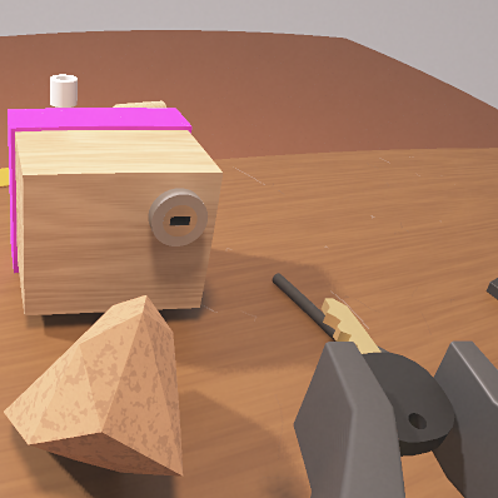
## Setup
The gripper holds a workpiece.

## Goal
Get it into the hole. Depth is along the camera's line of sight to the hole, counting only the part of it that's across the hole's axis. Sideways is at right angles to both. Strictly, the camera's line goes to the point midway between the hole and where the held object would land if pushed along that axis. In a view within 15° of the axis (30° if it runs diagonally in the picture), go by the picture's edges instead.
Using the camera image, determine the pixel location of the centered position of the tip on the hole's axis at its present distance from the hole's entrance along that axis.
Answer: (274, 399)
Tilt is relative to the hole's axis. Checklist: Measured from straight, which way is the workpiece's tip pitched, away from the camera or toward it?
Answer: The tip is pitched 3.6° toward the camera.
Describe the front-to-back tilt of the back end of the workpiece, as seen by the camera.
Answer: Leaning away from the camera
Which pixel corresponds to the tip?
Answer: (326, 303)
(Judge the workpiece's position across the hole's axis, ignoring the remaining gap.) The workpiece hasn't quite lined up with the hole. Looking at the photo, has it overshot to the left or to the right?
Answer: It has overshot to the right.
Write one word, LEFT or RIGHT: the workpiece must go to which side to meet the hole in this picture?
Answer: LEFT
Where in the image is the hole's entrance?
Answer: (180, 221)
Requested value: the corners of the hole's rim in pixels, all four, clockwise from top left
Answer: (170, 216), (190, 216), (189, 225), (169, 225)
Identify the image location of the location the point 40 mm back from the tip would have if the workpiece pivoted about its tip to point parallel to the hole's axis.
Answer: (414, 439)
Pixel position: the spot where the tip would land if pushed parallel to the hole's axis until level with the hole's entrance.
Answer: (205, 145)
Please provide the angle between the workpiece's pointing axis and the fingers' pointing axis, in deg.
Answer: 6.9 deg
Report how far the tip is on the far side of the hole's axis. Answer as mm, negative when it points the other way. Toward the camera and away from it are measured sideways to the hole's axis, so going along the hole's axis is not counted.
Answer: -18.8
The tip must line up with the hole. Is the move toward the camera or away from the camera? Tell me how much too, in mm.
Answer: away, 18.8 mm
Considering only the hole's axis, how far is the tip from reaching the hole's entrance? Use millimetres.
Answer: 87.9 mm
